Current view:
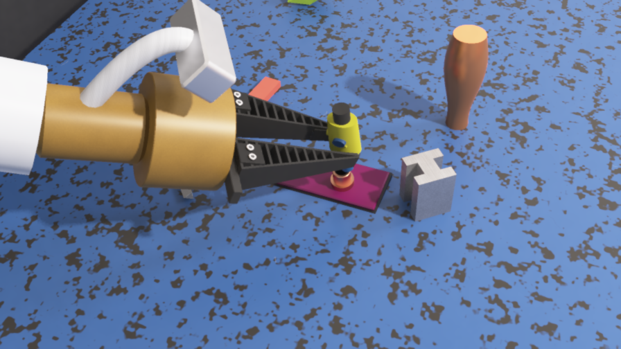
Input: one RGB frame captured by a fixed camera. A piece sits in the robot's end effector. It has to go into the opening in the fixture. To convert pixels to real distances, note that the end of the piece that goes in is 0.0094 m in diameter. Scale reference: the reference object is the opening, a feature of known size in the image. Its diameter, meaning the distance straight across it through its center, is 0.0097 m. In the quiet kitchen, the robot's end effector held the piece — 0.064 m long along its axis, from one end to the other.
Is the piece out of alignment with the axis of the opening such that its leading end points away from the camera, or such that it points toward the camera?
toward
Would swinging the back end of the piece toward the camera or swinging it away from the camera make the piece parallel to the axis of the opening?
toward
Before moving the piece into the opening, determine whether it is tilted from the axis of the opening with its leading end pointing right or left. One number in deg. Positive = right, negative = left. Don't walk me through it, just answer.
+1
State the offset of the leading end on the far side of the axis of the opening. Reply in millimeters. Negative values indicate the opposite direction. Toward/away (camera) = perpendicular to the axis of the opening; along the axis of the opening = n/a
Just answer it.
-1.5
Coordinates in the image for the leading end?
(347, 167)
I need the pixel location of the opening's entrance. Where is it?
(341, 170)
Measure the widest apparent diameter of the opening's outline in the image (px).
12 px
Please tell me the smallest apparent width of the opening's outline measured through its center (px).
10 px
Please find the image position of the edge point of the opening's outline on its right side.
(347, 169)
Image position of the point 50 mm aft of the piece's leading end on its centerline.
(342, 122)
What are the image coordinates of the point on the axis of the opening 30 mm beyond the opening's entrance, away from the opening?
(338, 145)
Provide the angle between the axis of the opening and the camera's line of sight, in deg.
38 degrees
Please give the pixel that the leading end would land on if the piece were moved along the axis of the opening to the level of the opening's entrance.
(347, 170)
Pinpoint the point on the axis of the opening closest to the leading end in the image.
(340, 166)
